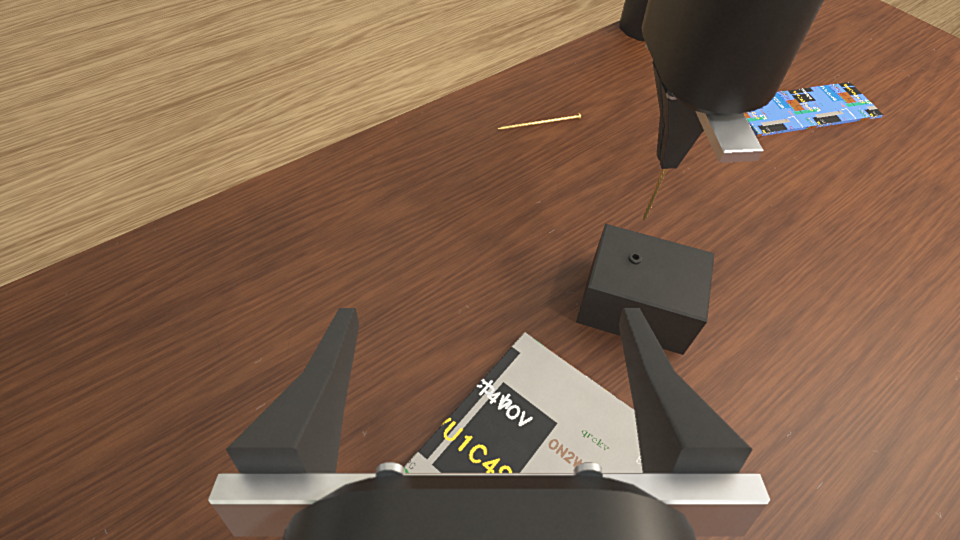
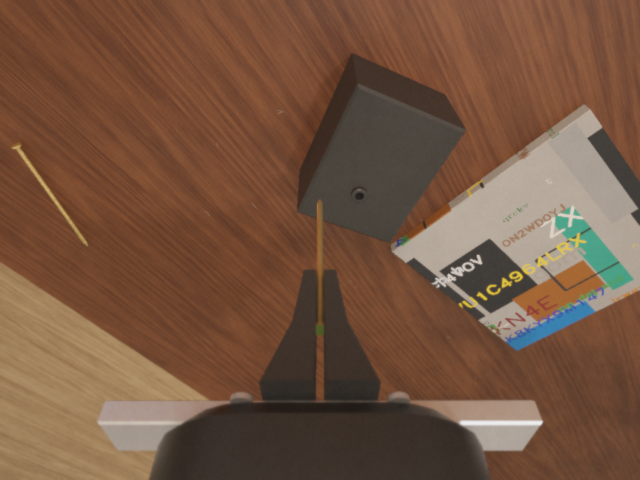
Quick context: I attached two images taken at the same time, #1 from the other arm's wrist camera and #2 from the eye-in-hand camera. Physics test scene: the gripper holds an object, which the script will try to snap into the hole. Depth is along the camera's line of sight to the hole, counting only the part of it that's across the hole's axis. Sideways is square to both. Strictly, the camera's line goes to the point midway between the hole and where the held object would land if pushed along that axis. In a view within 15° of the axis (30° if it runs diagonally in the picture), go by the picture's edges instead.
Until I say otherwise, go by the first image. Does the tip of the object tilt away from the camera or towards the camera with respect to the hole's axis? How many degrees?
0.0 degrees
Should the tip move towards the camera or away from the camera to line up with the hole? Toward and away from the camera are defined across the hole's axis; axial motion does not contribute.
Towards
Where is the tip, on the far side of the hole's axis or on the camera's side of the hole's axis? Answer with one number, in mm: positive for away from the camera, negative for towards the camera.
17.8
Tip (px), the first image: [643, 220]
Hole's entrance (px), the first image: [635, 256]
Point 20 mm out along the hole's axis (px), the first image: [645, 234]
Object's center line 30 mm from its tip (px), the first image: [659, 182]
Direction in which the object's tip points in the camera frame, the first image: [-0.05, 0.58, 0.81]
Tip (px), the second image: [319, 199]
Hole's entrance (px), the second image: [359, 196]
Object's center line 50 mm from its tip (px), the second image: [319, 286]
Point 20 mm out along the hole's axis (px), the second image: [362, 223]
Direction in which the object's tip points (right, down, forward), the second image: [0.00, -0.63, 0.77]
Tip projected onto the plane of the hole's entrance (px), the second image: [319, 185]
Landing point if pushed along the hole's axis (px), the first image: [638, 232]
